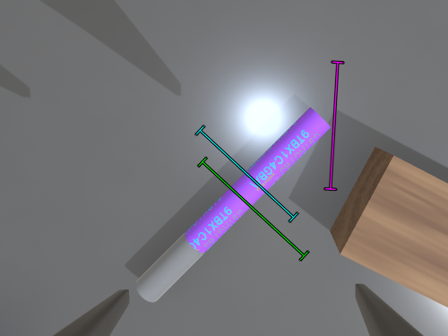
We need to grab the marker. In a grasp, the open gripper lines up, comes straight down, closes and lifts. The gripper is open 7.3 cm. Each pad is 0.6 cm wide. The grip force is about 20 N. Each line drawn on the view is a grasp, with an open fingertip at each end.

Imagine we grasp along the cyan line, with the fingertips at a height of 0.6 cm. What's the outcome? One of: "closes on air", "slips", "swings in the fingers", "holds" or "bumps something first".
holds
